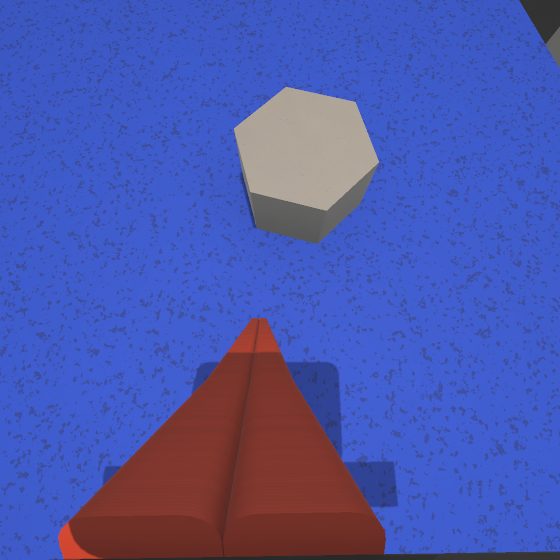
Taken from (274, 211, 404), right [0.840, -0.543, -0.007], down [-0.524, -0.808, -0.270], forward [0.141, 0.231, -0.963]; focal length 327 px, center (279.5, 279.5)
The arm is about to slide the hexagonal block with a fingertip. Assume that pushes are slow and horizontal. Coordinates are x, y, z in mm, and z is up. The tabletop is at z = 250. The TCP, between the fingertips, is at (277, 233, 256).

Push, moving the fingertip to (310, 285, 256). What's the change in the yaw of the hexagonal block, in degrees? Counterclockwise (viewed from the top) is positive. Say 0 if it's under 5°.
-16
